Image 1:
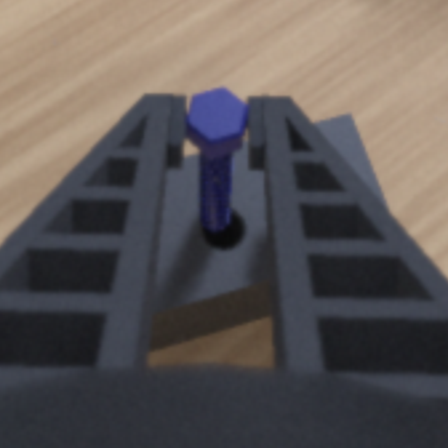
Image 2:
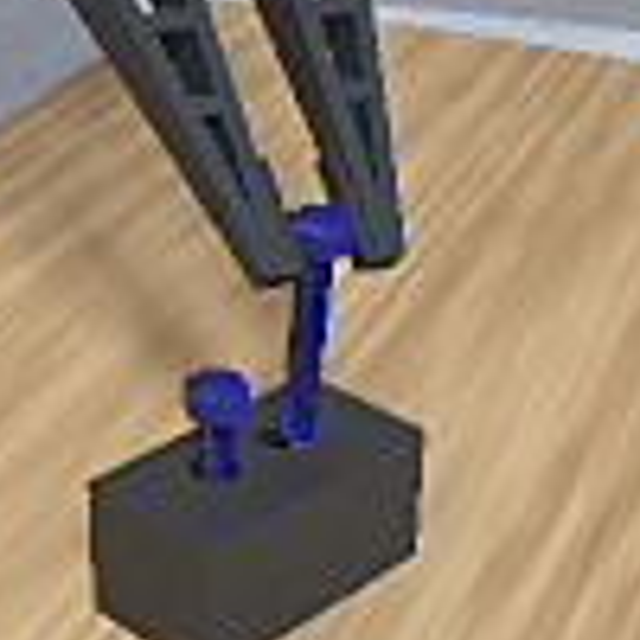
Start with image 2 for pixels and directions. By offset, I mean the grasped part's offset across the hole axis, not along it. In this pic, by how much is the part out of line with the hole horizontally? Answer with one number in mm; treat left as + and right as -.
-3 mm
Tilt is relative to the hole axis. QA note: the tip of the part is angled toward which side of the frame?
Left
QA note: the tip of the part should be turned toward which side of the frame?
Right
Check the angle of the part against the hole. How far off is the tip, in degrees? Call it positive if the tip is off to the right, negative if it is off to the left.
-4°
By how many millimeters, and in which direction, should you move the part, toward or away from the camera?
1 mm away from the camera
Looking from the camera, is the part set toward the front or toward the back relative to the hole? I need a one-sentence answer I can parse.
It is set toward the front.
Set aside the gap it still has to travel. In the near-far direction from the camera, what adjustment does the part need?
Move it farther from the camera.
